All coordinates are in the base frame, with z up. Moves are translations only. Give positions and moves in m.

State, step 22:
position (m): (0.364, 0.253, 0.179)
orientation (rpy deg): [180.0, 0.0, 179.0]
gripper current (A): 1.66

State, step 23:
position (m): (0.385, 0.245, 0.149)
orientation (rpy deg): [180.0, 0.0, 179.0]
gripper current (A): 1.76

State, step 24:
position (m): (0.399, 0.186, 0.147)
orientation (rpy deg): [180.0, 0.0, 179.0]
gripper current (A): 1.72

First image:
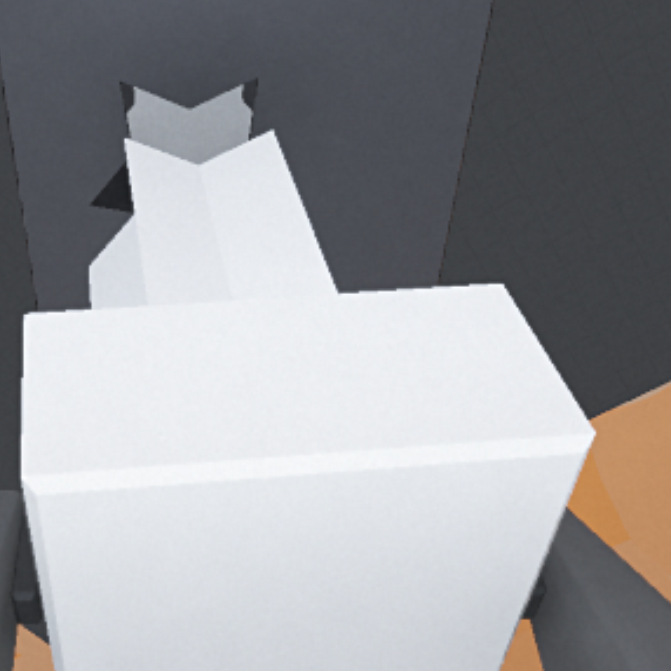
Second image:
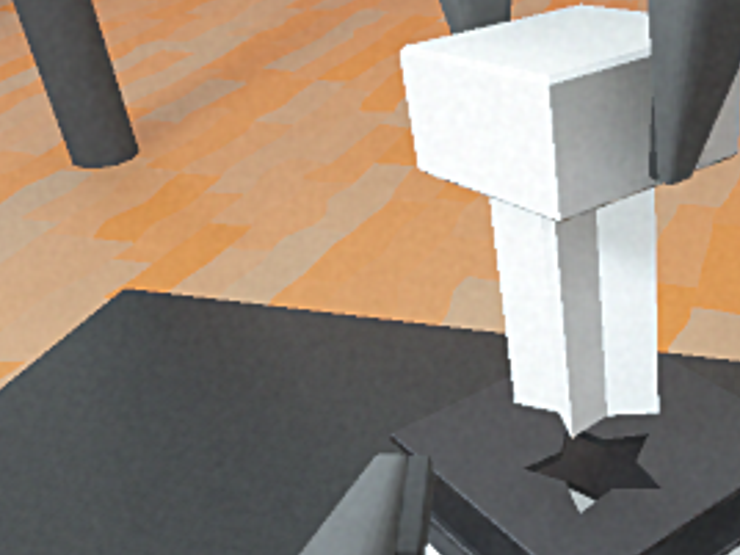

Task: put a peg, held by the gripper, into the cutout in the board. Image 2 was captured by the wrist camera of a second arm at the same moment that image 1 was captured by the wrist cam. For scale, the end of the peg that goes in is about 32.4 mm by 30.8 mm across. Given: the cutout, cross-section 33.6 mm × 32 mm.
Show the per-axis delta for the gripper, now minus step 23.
(0.014, -0.059, -0.002)
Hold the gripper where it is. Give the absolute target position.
(0.399, 0.186, 0.147)
